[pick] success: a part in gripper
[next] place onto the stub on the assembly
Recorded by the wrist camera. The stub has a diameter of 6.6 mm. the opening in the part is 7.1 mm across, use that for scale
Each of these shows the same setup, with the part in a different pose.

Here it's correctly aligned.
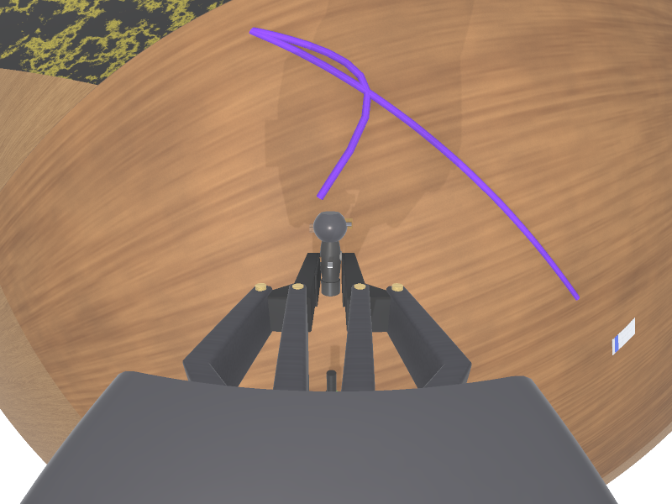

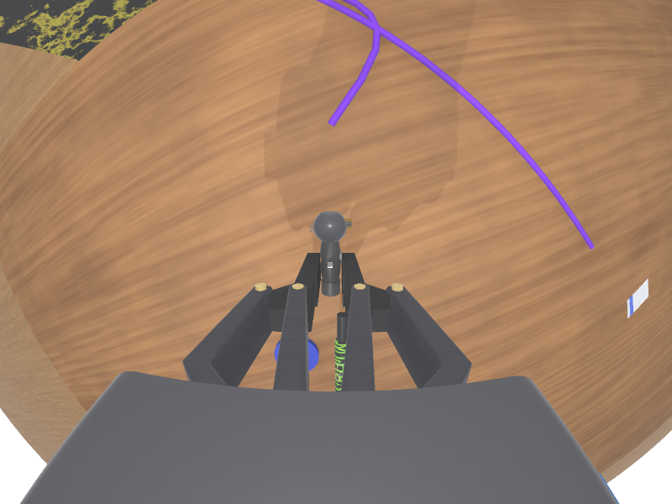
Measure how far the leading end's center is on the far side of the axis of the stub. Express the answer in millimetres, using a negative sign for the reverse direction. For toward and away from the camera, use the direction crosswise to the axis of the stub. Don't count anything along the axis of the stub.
-3.2
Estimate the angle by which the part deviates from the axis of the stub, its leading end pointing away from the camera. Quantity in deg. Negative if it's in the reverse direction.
0.0
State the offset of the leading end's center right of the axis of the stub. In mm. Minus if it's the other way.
-6.8
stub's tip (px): (342, 314)

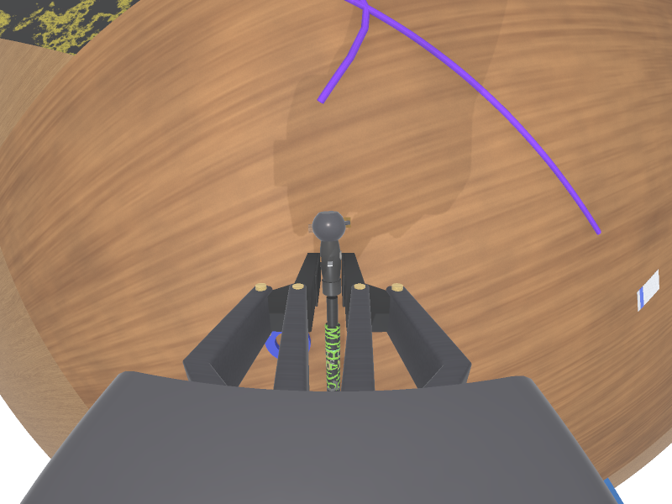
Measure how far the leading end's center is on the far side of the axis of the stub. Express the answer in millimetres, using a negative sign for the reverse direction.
-0.2
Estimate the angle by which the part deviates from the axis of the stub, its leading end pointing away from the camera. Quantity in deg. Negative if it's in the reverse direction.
-1.5
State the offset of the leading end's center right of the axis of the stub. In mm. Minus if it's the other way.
0.0
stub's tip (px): (332, 296)

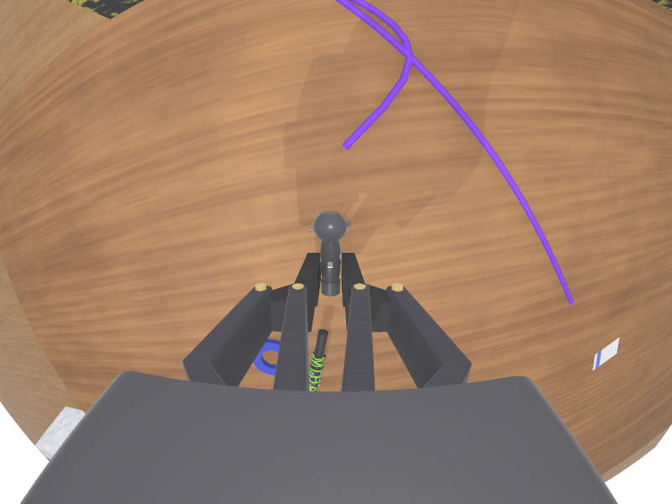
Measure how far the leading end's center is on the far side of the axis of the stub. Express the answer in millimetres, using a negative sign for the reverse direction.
-4.0
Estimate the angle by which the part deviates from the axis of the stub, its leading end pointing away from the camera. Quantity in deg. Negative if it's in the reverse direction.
-1.6
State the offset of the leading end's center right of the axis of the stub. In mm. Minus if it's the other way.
-0.1
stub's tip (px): (323, 332)

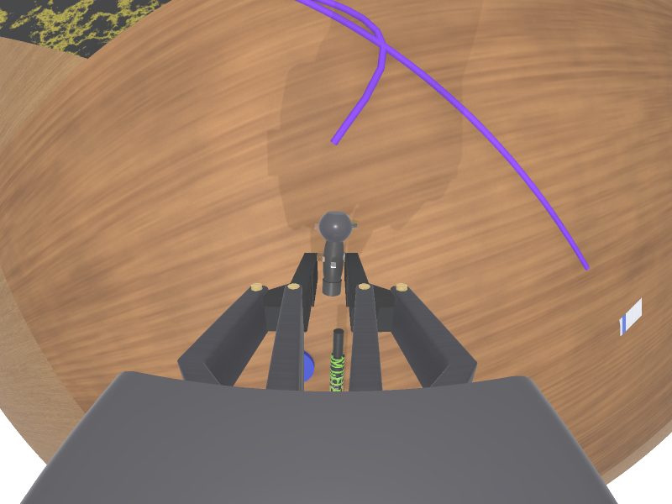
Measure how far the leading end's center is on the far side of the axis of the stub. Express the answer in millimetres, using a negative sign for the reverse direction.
-2.5
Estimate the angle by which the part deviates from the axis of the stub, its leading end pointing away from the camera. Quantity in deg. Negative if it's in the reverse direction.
0.0
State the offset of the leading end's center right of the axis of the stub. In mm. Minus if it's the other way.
-5.1
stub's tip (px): (338, 331)

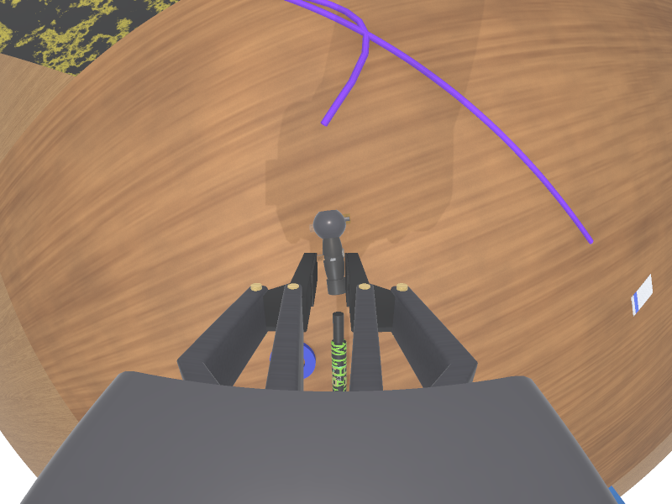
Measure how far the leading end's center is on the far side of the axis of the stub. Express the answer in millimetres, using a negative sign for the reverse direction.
-3.1
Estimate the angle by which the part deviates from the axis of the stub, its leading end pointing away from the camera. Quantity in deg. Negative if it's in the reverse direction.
-6.6
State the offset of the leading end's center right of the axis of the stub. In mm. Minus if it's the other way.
-0.1
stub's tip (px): (338, 313)

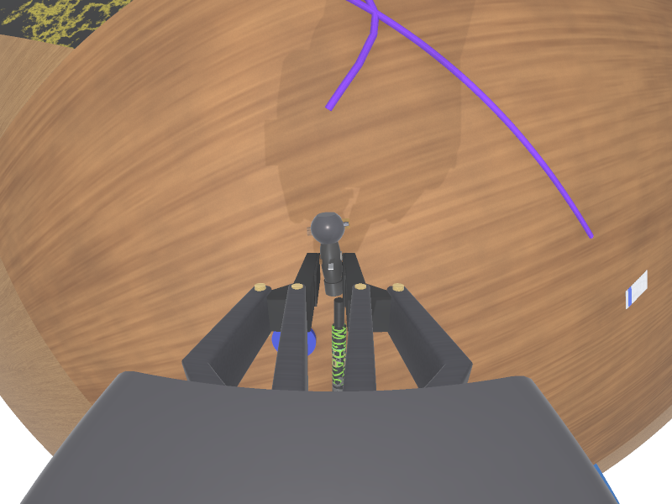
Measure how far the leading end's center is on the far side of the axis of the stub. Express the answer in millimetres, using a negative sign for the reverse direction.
-5.3
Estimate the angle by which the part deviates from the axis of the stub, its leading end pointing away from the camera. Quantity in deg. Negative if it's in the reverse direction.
0.7
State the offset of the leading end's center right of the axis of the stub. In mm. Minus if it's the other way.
-2.7
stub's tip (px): (339, 300)
